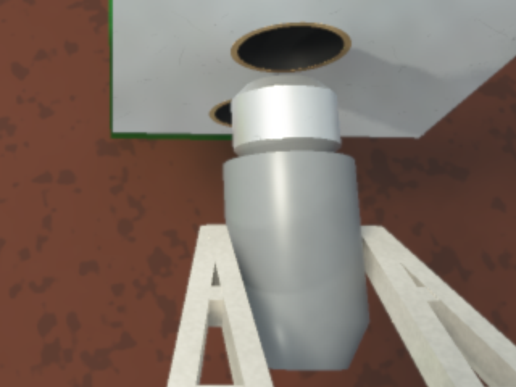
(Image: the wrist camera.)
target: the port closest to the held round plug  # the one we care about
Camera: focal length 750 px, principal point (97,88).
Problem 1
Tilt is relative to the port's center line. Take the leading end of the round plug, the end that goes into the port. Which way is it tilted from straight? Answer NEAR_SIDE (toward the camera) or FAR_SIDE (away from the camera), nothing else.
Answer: NEAR_SIDE

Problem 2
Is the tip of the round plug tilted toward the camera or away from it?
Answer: toward

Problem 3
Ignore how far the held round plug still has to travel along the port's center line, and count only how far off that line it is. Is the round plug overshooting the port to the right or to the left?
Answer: left

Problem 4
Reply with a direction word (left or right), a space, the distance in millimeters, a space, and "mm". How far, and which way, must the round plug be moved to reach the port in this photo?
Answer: right 1.8 mm

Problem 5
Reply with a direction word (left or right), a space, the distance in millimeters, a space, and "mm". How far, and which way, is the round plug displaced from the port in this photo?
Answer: left 1.8 mm
